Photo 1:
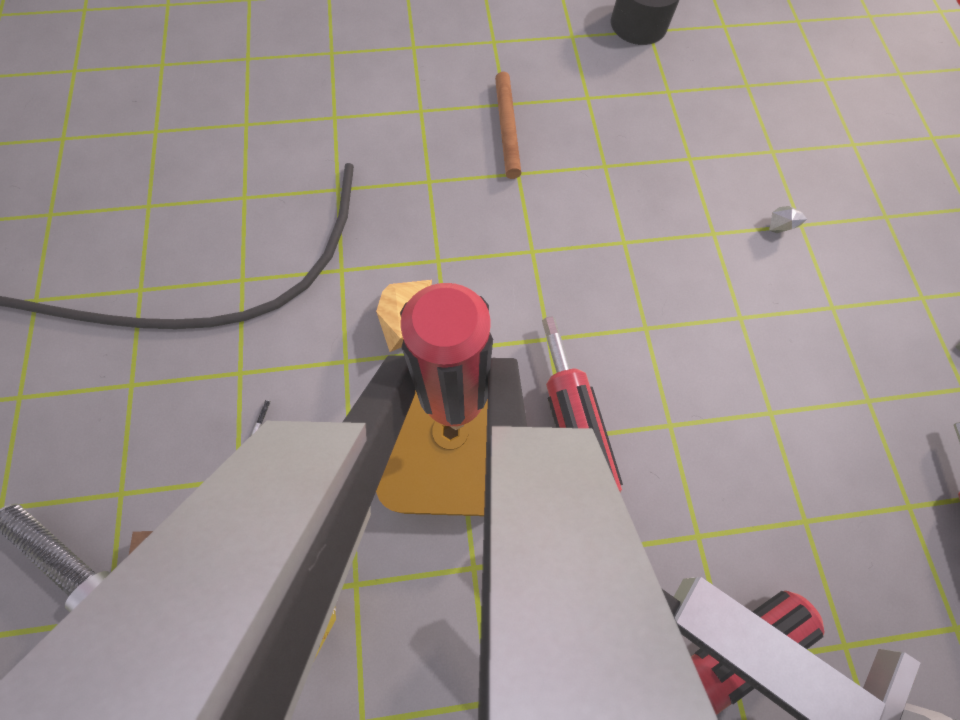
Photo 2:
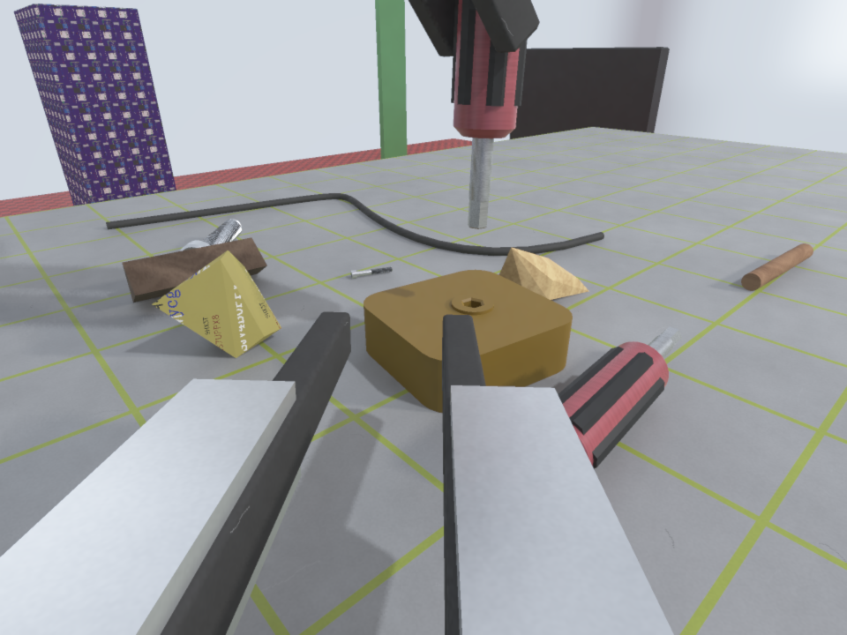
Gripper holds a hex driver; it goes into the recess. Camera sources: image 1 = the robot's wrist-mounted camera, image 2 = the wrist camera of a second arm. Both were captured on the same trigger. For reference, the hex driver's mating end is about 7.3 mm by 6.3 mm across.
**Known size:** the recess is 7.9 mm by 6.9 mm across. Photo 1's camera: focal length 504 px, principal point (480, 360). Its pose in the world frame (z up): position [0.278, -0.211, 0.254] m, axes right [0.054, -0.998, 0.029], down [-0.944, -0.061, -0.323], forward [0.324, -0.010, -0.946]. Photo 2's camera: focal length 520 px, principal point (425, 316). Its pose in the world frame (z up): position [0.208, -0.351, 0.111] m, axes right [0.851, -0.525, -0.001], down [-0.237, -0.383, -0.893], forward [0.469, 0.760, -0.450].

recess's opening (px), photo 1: (450, 430)
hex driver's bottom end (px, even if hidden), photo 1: (456, 421)
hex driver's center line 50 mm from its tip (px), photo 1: (452, 381)
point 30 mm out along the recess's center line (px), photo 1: (448, 416)
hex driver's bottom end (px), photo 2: (477, 226)
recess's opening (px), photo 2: (472, 302)
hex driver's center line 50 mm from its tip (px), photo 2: (487, 74)
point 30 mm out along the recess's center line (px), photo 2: (475, 229)
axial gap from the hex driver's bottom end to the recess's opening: 32 mm
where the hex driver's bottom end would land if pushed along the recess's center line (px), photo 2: (473, 307)
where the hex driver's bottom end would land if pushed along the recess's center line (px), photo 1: (457, 436)

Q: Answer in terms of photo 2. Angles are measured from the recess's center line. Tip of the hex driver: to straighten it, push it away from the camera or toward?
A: Away

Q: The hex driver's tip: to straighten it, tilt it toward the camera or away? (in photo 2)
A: Away, by 2°.

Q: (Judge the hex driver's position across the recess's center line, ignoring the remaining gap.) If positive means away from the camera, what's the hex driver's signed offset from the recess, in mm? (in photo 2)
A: -4 mm

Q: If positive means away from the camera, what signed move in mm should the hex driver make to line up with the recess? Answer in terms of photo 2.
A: +4 mm

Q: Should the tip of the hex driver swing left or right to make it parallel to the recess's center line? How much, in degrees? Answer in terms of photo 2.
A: right, 1 degree

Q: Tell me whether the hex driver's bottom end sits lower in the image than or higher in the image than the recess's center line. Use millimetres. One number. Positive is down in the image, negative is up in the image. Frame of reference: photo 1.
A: 2
